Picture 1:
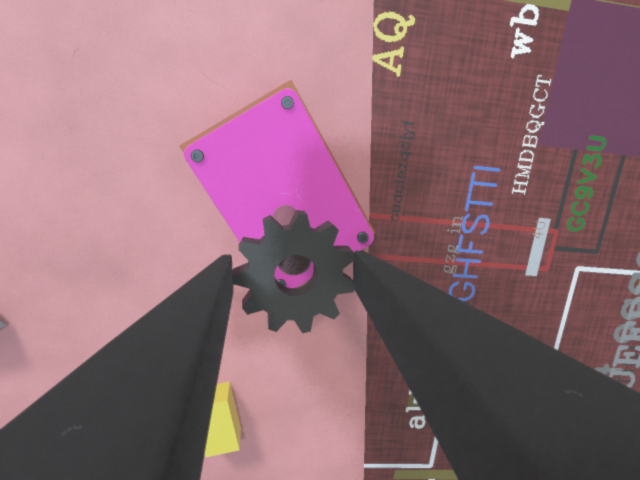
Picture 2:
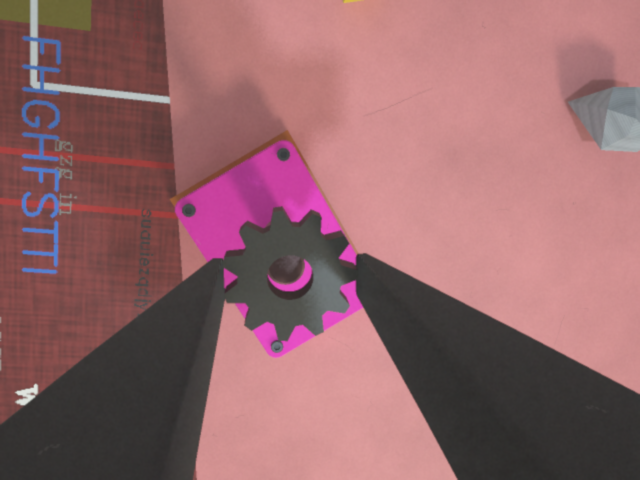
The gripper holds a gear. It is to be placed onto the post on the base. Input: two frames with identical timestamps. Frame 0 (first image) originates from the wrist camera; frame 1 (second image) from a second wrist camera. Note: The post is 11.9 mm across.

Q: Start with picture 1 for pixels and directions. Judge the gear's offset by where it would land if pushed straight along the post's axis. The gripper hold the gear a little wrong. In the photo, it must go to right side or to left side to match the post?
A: Right side
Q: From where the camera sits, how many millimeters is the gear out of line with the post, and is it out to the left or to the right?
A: 0.8 mm, to the left
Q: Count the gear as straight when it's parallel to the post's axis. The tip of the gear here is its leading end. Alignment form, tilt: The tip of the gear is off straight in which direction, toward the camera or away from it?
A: The tip is off straight by 2.4° away from the camera.
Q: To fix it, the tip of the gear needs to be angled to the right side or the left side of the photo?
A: It needs to be angled to the right side.
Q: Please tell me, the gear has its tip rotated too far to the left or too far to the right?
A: Too far to the left.
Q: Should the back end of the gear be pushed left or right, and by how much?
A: Left, 2.5°
